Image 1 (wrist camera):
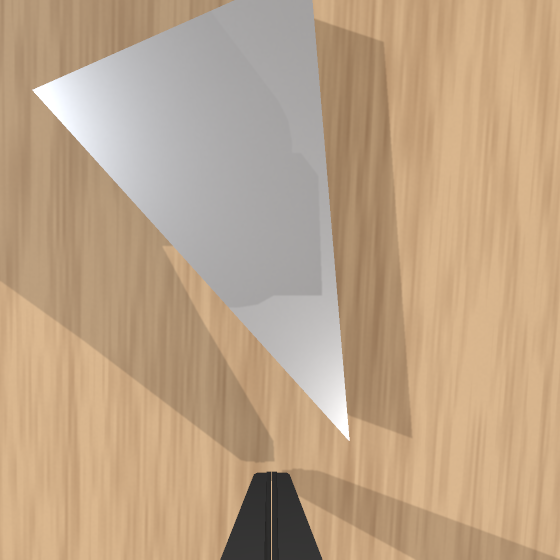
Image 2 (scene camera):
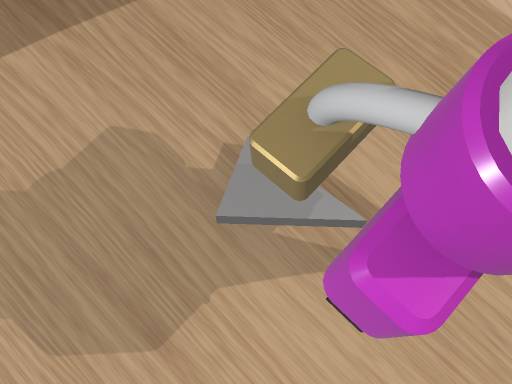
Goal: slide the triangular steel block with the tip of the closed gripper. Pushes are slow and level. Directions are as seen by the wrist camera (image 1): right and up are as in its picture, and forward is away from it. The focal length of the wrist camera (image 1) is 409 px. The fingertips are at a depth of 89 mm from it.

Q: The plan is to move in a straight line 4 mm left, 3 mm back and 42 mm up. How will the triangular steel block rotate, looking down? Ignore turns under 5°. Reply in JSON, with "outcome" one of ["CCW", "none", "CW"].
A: {"outcome": "CCW"}

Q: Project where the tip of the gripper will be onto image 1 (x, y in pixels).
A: (250, 285)
